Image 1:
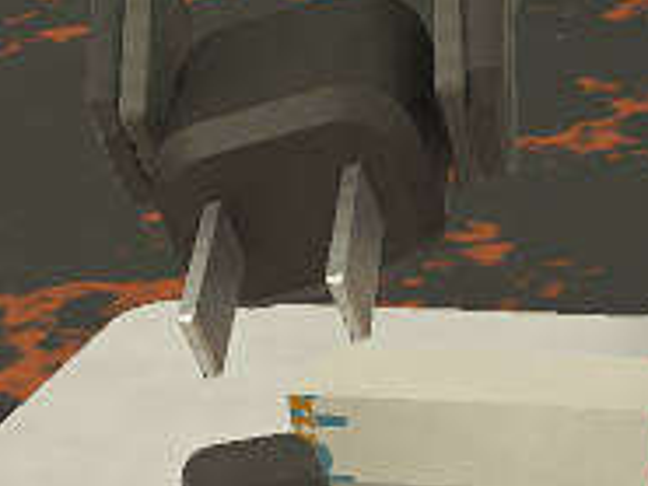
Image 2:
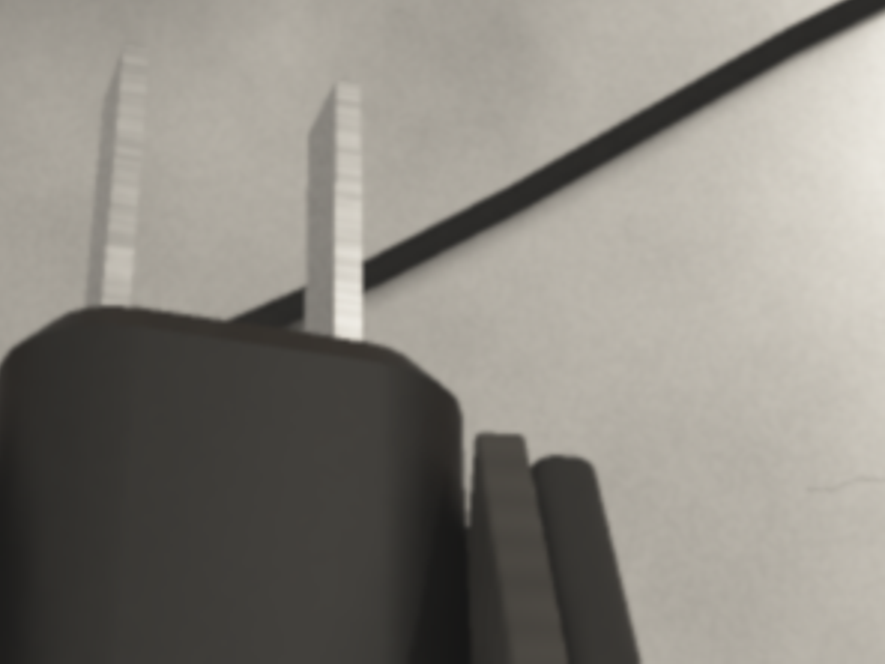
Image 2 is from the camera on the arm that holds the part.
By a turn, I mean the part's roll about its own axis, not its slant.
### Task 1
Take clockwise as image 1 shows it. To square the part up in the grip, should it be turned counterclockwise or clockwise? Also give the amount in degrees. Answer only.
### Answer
12° clockwise
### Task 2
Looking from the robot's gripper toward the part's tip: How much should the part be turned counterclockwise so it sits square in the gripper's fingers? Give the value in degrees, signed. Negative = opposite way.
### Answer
12
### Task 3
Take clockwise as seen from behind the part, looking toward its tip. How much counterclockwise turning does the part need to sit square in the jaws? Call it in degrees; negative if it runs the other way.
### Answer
12
